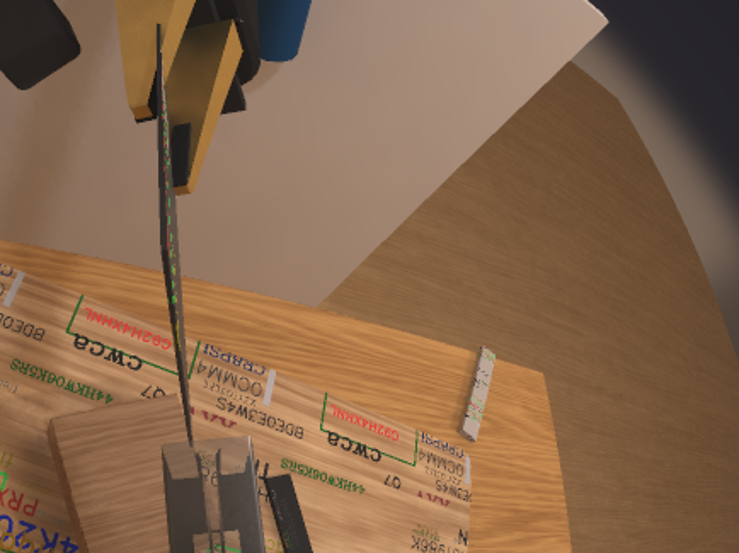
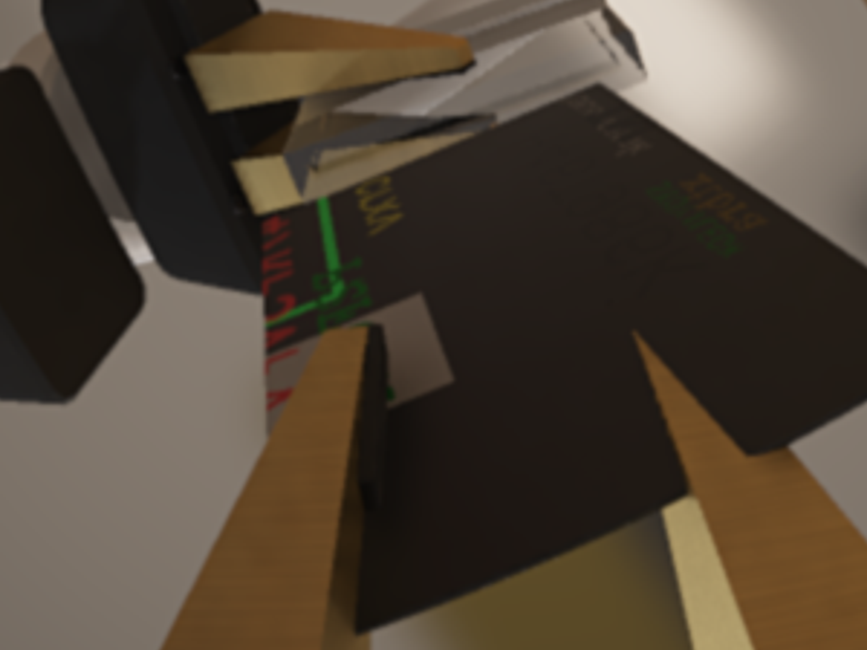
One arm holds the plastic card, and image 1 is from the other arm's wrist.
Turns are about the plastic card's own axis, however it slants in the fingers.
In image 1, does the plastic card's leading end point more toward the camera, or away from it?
Toward

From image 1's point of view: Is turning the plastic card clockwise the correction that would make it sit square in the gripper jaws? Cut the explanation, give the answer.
No
